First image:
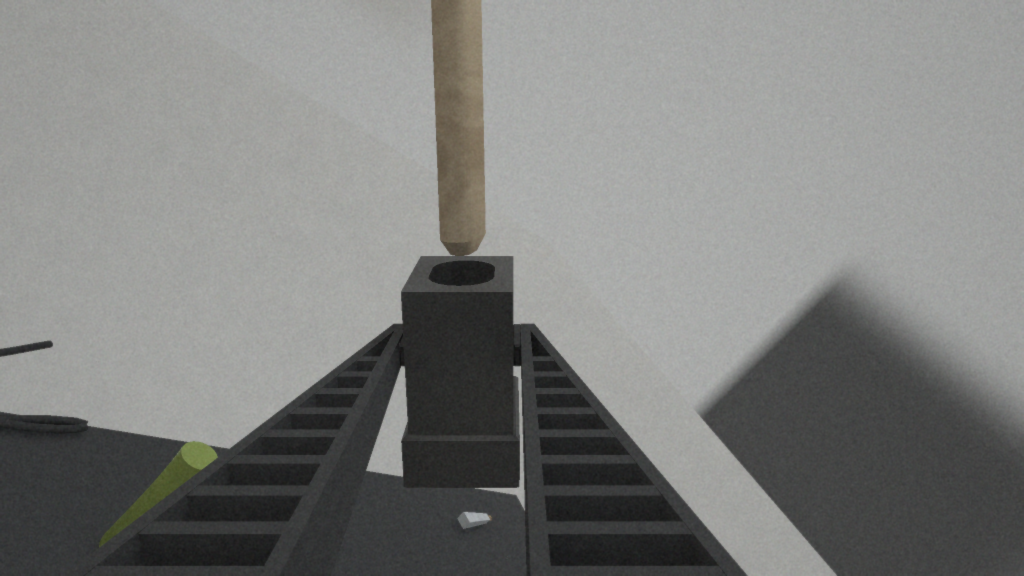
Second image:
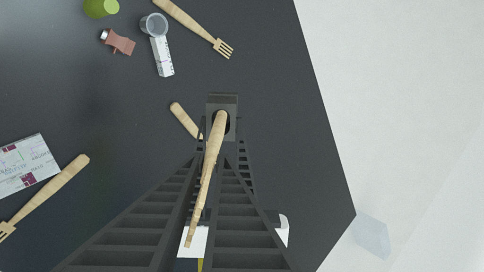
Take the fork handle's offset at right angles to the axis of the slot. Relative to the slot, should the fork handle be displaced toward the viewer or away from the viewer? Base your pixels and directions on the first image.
Toward the viewer
